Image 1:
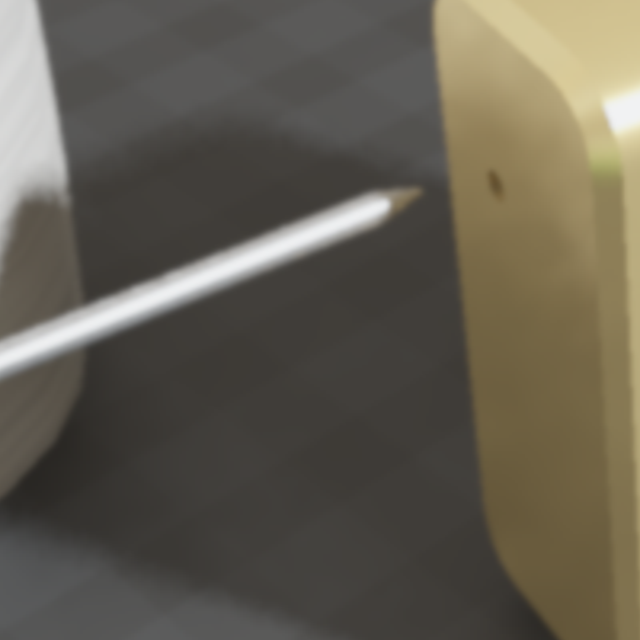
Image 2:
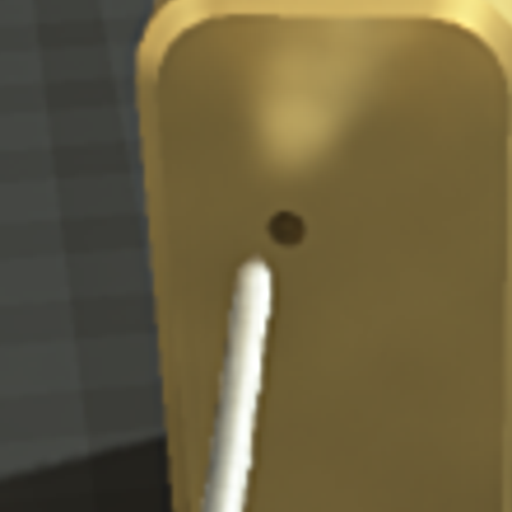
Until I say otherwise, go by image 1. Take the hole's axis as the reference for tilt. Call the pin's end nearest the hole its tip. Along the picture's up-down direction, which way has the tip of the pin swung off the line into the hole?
Upward
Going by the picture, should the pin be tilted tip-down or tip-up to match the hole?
tip-down
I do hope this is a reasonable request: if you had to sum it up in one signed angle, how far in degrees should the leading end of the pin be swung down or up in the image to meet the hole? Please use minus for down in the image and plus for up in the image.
-2°
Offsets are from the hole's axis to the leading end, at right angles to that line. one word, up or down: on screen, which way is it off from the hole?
up
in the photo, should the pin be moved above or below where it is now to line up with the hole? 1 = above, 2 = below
2
